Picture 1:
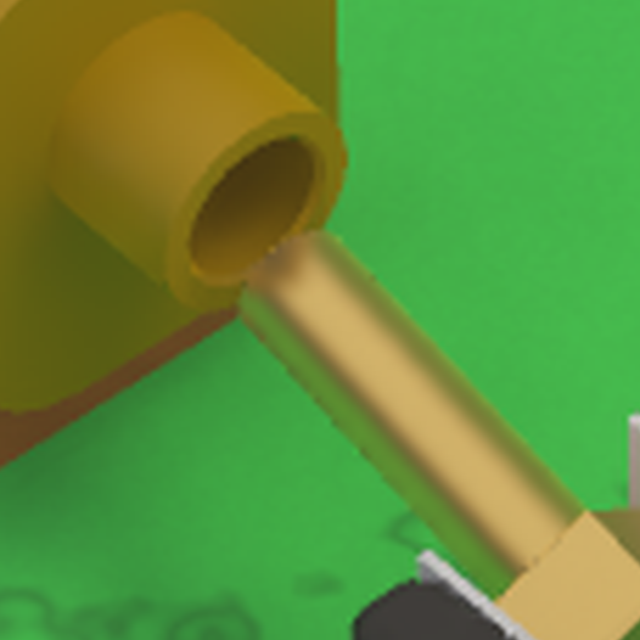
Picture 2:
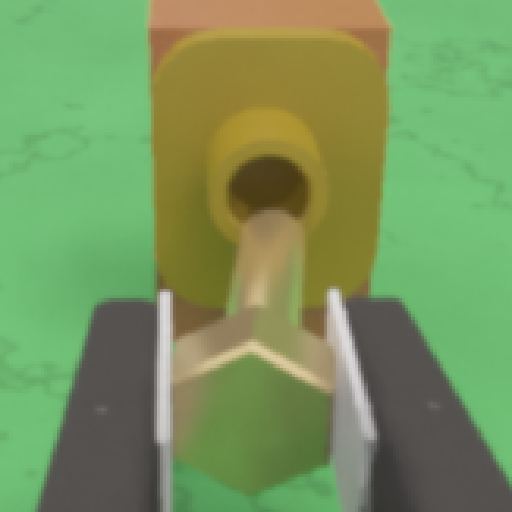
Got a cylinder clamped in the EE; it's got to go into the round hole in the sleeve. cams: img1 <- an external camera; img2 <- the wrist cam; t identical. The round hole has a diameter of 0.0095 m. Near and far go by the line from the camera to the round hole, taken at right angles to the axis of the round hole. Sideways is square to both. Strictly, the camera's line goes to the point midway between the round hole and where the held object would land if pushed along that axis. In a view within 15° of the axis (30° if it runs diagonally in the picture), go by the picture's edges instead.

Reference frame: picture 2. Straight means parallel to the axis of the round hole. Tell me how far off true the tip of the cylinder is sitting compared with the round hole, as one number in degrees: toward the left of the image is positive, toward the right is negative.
-7°
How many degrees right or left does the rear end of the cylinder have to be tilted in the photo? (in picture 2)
7° right.
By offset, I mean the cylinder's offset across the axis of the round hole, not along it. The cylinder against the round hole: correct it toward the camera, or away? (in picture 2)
toward the camera
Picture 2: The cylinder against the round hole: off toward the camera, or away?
away
